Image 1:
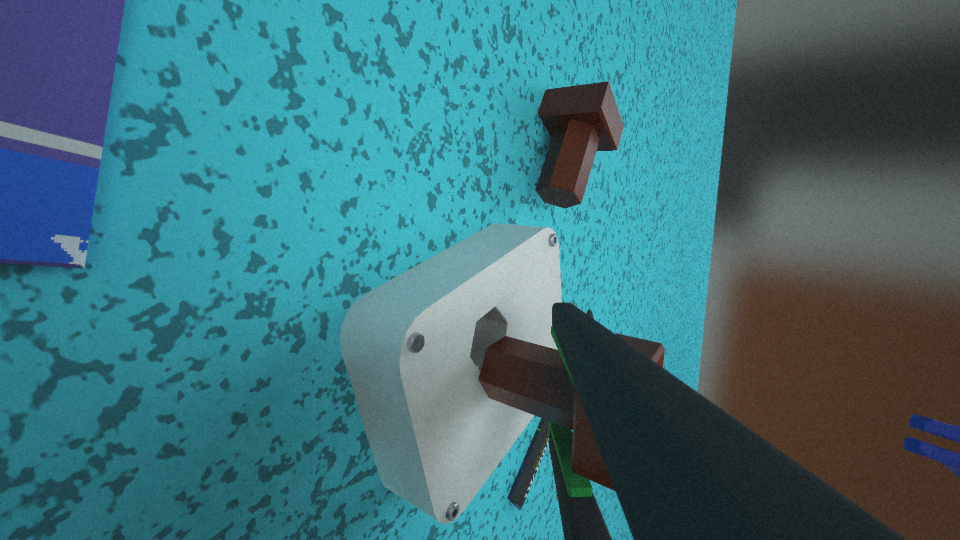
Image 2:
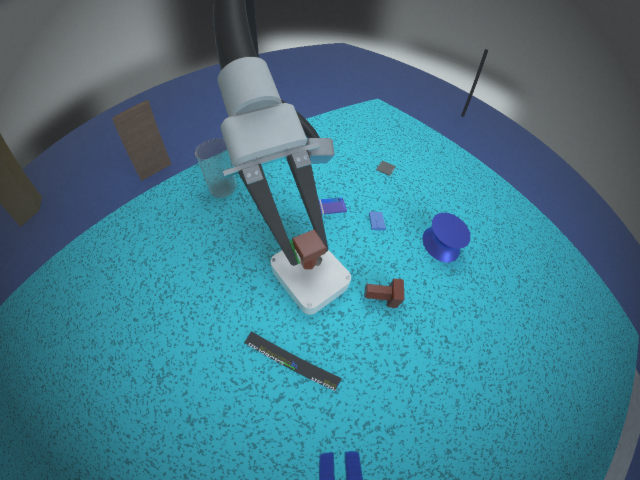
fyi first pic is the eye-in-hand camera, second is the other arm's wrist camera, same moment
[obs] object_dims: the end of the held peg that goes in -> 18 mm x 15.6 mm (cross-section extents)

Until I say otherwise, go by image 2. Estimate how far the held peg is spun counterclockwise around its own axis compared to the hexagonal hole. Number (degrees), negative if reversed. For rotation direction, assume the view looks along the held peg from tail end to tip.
-10
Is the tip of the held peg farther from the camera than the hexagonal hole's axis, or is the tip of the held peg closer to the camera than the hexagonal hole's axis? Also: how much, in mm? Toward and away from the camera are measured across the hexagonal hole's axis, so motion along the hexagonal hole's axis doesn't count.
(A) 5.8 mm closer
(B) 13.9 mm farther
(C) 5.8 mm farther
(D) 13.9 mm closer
A
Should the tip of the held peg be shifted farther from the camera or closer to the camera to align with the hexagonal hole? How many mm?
farther, 5.8 mm
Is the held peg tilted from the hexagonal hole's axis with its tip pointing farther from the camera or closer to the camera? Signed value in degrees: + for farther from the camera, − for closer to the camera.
0
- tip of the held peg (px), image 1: (495, 366)
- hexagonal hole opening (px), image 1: (490, 339)
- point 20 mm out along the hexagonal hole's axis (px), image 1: (555, 357)
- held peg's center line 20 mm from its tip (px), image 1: (560, 386)
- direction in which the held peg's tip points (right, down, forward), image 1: [-0.81, -0.13, 0.57]
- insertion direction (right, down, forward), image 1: [-0.81, -0.13, 0.57]
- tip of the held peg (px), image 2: (308, 263)
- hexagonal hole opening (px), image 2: (314, 259)
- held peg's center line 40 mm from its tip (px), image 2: (309, 243)
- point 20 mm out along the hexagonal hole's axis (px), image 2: (315, 250)
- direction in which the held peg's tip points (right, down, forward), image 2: [-0.05, 0.57, 0.82]
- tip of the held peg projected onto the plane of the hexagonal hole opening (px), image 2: (308, 263)
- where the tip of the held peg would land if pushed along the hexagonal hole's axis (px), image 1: (493, 365)
